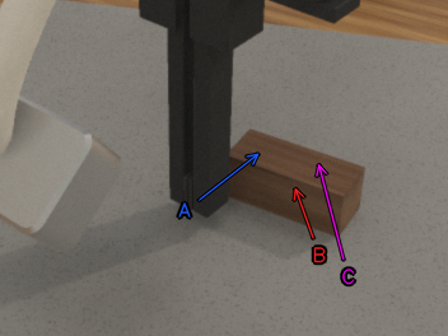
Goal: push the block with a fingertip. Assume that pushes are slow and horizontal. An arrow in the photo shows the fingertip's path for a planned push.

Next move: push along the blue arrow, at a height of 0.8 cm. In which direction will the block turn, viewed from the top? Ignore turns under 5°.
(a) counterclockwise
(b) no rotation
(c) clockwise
c
